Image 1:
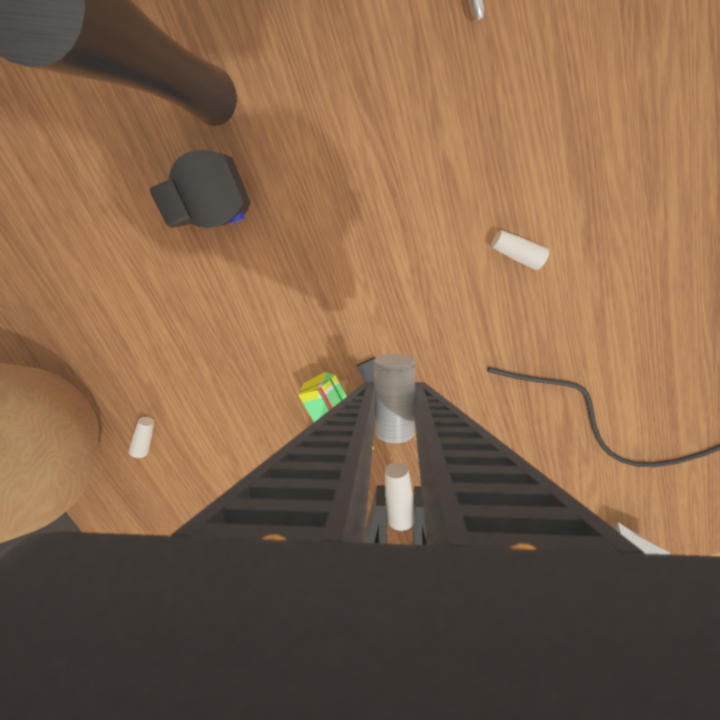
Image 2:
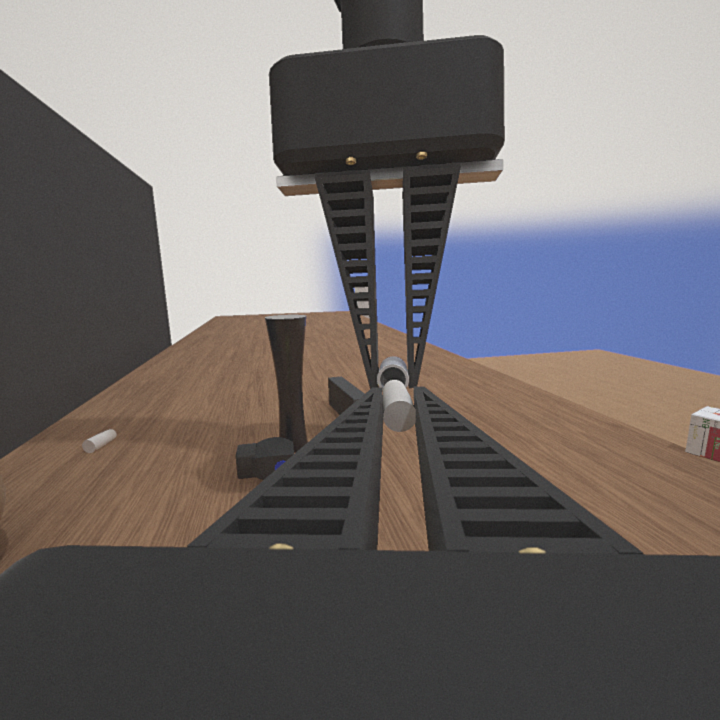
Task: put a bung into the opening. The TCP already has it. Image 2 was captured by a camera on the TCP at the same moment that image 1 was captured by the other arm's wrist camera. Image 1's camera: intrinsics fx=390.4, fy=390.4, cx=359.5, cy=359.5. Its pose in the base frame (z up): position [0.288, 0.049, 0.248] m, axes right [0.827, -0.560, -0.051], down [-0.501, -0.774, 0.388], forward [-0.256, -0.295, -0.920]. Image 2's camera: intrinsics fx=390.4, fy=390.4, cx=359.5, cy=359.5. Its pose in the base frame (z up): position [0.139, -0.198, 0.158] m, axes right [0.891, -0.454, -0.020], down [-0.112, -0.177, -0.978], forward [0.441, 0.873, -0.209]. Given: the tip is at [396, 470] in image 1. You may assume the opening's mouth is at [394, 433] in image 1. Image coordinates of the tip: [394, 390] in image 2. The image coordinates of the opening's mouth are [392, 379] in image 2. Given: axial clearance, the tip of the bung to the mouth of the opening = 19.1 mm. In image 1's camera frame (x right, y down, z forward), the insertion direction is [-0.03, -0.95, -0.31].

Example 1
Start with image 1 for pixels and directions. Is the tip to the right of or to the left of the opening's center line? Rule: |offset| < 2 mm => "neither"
neither
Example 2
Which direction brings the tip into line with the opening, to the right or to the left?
Left
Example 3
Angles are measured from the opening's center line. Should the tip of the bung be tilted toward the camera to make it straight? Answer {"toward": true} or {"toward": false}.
{"toward": false}
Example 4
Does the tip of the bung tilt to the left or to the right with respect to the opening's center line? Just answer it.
Left
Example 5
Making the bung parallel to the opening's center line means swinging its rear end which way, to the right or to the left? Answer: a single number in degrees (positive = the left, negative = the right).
4.3
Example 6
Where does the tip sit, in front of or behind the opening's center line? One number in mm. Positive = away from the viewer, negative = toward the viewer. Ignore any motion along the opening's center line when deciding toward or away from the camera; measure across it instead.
2
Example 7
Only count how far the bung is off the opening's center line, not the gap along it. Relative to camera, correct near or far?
Near
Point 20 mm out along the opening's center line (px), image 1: [394, 474]
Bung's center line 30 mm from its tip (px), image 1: [401, 518]
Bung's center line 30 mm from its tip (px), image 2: [400, 416]
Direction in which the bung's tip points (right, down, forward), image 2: [0.01, -0.26, 0.96]
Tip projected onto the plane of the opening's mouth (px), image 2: [394, 382]
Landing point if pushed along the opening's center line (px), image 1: [396, 431]
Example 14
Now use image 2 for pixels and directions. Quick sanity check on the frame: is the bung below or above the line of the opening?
Below
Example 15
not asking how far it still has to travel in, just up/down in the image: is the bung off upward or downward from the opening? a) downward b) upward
a
